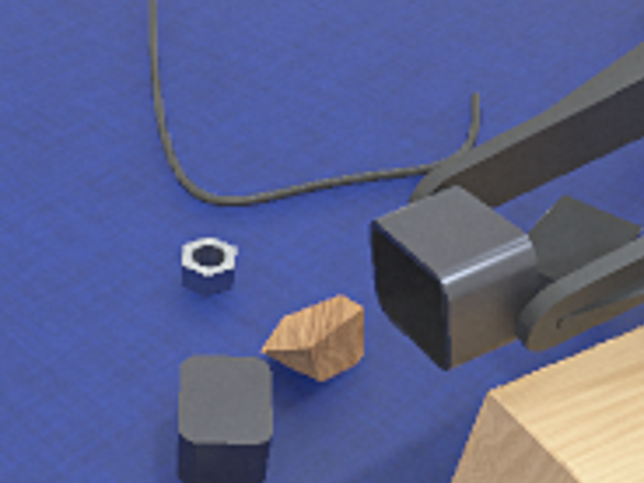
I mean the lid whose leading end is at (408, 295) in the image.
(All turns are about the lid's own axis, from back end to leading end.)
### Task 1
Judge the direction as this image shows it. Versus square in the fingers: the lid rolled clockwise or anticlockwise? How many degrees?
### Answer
Anticlockwise, 16°
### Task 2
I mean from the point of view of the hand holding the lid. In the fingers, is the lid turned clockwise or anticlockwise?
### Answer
Clockwise
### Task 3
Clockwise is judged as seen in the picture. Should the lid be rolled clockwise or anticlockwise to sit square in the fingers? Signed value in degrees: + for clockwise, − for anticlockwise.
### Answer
16
